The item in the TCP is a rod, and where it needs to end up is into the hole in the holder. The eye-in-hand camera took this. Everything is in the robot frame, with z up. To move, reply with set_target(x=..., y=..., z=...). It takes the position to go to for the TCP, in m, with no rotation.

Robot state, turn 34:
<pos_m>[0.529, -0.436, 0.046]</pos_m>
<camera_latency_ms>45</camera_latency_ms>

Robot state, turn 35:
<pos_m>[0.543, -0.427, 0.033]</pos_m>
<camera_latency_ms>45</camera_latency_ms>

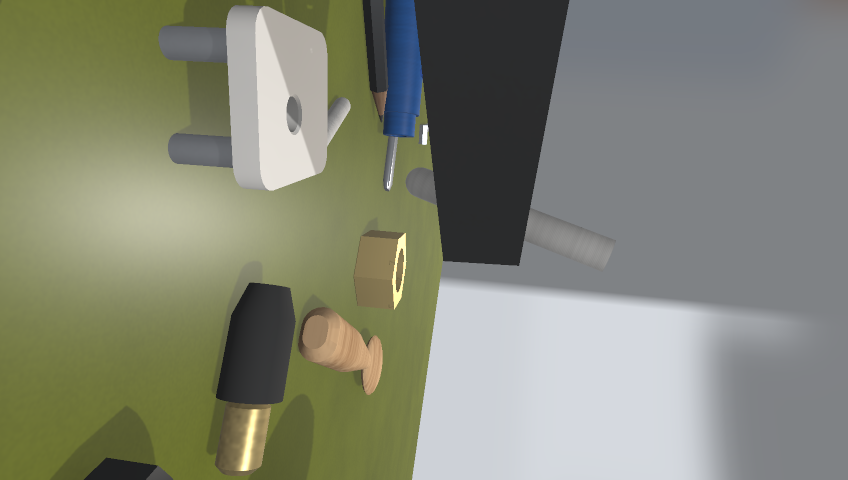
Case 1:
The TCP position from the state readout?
[0.543, -0.427, 0.033]
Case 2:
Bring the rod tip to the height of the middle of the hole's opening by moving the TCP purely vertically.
set_target(x=0.543, y=-0.427, z=0.013)
